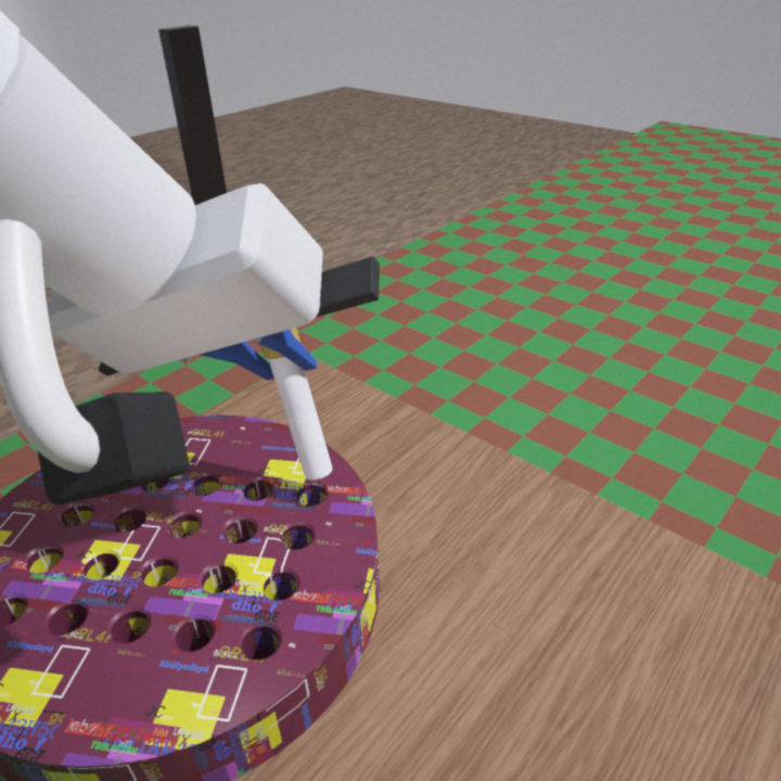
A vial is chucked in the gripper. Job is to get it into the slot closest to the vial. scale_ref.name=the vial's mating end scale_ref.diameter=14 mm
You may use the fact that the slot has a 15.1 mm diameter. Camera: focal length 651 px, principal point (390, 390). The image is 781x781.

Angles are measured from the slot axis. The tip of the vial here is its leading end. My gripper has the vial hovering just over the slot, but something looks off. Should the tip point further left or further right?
Further left.
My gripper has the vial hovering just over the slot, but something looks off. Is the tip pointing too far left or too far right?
Too far right.
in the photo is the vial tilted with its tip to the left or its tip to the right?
right
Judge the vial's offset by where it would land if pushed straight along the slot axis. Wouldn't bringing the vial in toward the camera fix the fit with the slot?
No
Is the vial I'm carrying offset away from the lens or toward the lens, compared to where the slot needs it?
It's offset toward the lens.
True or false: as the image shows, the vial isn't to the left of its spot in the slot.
True
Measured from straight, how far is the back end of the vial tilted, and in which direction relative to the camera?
14°, away from the camera
